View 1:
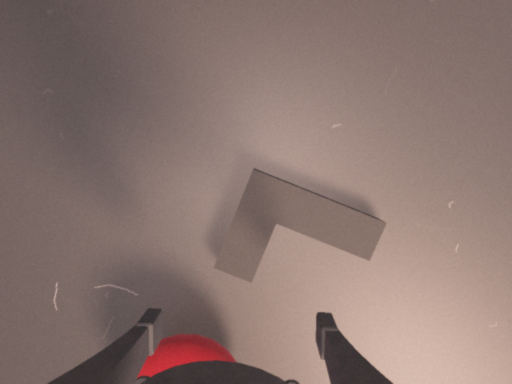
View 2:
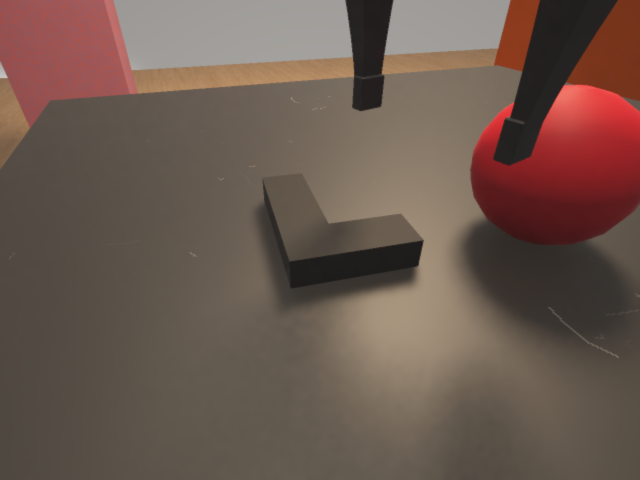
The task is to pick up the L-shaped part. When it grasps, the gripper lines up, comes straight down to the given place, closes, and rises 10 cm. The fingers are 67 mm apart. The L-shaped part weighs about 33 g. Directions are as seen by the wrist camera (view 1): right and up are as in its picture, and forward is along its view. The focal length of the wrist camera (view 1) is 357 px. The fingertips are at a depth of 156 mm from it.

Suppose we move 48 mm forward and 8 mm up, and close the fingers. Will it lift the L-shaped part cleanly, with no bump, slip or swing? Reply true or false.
false

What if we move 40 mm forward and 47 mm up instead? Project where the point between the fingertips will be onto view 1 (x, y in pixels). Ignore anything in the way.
[242, 211]

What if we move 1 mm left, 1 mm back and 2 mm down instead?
[235, 330]

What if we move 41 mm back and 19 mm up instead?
[232, 313]
